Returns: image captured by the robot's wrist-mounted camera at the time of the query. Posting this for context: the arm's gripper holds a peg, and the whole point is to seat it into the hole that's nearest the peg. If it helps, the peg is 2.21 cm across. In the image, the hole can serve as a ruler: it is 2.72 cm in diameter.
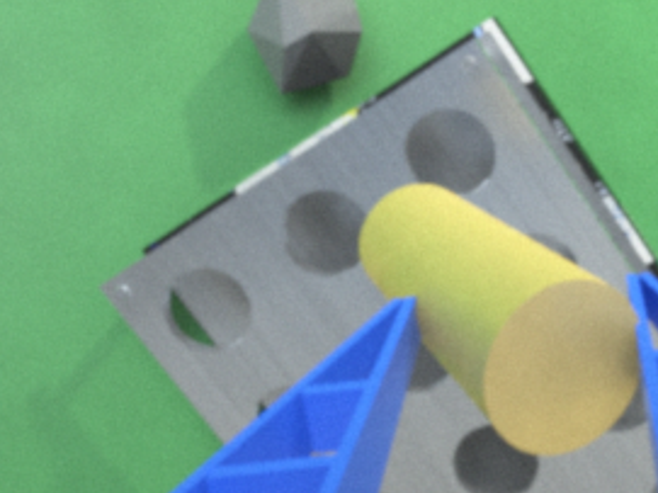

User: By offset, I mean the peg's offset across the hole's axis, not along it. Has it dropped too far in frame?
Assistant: No
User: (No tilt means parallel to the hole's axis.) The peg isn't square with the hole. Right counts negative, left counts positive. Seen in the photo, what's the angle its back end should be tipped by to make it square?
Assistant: 29.5°
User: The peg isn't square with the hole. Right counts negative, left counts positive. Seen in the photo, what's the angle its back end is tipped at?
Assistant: -29.5°
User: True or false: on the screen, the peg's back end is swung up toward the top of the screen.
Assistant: True
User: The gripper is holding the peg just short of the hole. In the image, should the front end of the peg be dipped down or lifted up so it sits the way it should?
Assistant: up
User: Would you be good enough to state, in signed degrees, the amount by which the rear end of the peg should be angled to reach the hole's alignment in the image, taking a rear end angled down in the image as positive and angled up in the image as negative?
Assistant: +3.1°
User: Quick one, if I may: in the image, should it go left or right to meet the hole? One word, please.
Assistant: left
